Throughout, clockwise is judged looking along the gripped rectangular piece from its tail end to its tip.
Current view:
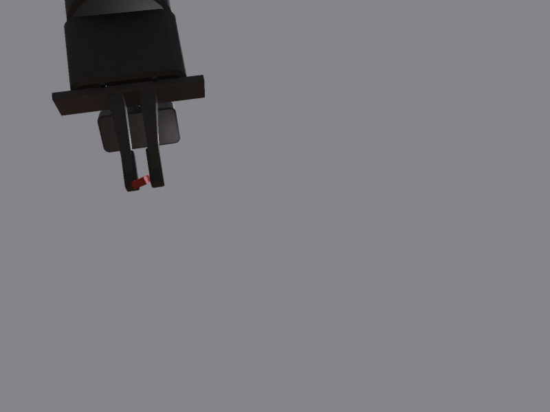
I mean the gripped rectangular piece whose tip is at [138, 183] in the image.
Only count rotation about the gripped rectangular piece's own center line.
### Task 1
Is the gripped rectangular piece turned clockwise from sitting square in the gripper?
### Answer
yes

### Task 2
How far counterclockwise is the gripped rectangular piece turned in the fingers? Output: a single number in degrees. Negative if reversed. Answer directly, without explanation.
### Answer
-14.5
